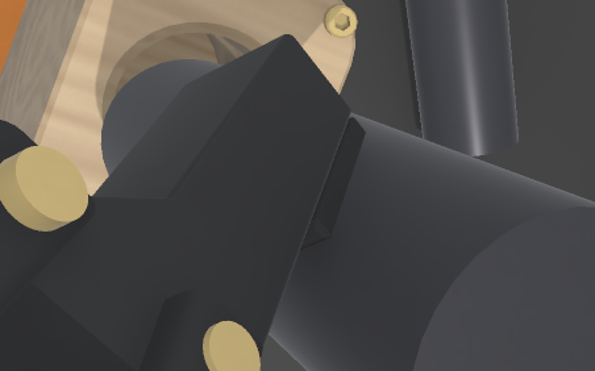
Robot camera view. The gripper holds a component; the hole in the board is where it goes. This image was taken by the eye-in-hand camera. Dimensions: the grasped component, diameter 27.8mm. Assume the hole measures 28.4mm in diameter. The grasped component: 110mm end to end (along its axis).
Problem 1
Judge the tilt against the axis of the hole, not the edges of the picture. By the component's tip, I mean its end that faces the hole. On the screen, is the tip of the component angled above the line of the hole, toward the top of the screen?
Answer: No

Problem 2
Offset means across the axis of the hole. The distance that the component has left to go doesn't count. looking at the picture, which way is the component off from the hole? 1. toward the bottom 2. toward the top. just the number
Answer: 1

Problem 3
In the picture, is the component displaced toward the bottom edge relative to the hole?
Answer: Yes

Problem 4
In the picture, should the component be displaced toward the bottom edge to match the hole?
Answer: No

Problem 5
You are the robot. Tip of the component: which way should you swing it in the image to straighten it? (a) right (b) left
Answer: a

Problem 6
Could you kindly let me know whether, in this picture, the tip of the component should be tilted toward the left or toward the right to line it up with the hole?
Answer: The tip should be tilted toward the right.

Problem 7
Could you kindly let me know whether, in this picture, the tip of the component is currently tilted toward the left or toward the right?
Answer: The tip is tilted toward the left.

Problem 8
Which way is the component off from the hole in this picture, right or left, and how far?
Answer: Left, 4.3 mm
